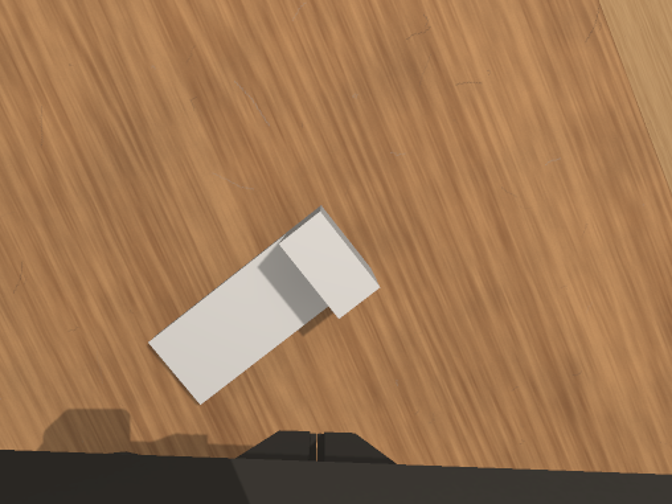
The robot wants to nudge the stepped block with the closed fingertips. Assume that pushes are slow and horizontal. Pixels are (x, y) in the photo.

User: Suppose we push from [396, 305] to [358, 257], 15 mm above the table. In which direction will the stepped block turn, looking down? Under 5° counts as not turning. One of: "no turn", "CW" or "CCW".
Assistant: CCW

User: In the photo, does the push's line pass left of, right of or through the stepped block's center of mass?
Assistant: Right of it

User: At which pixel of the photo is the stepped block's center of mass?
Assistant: [285, 288]

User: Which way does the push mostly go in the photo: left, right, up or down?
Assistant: up
